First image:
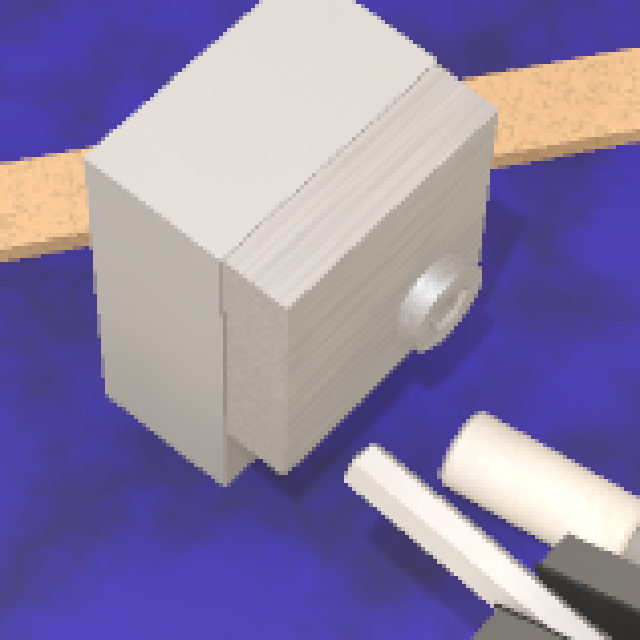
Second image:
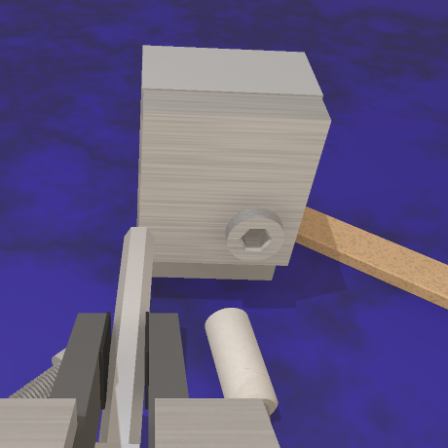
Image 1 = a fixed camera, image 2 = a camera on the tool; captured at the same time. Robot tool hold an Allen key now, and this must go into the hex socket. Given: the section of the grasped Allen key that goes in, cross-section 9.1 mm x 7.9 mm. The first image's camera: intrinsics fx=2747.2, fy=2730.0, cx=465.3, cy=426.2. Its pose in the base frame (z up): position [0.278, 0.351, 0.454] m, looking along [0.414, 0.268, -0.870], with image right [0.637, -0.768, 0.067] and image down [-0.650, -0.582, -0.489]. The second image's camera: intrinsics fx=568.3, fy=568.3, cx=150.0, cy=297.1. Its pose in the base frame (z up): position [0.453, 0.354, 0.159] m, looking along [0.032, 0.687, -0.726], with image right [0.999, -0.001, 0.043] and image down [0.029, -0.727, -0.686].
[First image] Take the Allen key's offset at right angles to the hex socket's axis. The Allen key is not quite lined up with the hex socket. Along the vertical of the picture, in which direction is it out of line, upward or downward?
Downward

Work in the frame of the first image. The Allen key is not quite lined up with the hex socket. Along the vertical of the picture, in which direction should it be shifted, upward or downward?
Upward

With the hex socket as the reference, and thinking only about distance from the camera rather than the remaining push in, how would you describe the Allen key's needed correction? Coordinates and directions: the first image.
Further from the camera

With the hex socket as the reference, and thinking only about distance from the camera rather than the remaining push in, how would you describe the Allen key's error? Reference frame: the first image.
Closer to the camera than the target

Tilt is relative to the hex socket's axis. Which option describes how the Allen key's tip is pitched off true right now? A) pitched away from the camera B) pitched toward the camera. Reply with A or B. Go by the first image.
A

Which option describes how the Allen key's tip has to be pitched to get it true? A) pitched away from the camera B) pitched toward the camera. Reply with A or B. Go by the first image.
B

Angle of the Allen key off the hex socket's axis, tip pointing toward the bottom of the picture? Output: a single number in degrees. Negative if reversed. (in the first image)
-2
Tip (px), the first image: [360, 461]
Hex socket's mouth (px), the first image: [449, 309]
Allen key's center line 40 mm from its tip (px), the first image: [537, 610]
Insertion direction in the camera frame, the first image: [-0.77, -0.58, 0.27]
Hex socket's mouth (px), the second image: [255, 240]
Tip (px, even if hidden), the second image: [139, 236]
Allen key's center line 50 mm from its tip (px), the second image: [126, 369]
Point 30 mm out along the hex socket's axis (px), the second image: [268, 306]
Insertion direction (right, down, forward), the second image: [0.00, -0.73, 0.69]
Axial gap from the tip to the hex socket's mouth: 12 mm
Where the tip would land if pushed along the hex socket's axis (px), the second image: [139, 211]
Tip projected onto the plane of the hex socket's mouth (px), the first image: [306, 420]

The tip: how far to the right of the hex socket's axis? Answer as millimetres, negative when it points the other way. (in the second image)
-36

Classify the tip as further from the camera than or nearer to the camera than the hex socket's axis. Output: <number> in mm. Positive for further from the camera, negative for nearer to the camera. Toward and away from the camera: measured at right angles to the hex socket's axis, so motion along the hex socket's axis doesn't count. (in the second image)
-17

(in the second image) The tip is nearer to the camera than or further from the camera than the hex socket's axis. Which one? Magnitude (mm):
Nearer, 17 mm
